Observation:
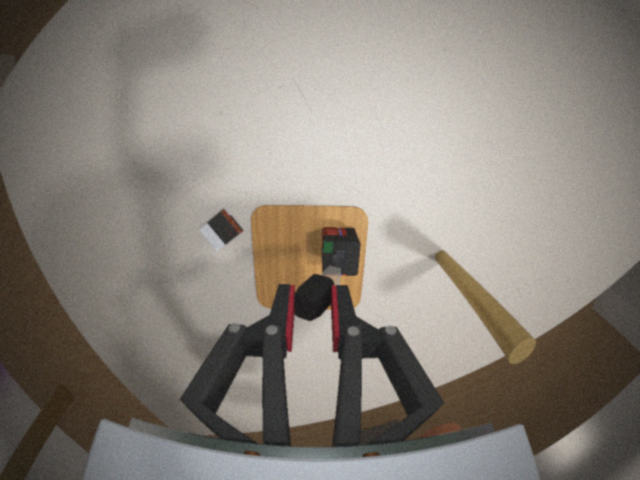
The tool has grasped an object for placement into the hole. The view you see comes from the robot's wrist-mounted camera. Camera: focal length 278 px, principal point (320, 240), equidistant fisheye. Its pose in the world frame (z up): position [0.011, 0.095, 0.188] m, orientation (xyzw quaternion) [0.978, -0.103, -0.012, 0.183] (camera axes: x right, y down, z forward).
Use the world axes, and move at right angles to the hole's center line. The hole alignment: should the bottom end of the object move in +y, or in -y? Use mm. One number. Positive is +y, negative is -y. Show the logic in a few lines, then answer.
Move right ≈ 5.3 mm, along [1.00, -0.03, 0.00]
Move away from the camera ≈ 1.4 mm, along [-0.03, -1.00, 0.00]
y: 5.3 × -0.03 + 1.4 × -1.0 = -1.6 mm
=> -1.6

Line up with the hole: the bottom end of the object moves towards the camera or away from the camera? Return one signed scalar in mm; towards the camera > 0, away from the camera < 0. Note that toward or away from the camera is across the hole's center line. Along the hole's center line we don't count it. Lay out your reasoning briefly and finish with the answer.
Tip at (334, 276), hole at (341, 259)
Gap along the axis ≈ 23.0 mm
Pushed straight in, it lands at (332, 258)
Its miss has a component of 2.1 px towards the camera
Scale that way ≈ 1.44 px/mm
Offset = 2.1 / 1.44 = 1.5 mm
=> -1.5

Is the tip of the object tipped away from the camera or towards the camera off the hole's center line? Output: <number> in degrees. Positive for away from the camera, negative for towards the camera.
6

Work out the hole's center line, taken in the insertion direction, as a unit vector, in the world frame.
[0.00, 0.00, -1.00]

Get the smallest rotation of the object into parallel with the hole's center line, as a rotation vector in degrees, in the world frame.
[6, 27, 0]

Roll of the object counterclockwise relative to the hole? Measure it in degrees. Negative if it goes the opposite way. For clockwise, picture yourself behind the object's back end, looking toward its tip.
0

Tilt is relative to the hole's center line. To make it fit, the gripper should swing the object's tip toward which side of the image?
Left

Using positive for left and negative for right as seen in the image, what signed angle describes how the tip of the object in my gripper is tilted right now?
-27°
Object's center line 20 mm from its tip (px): (318, 293)
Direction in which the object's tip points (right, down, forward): [0.45, -0.31, 0.83]
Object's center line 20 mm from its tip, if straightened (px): (337, 295)
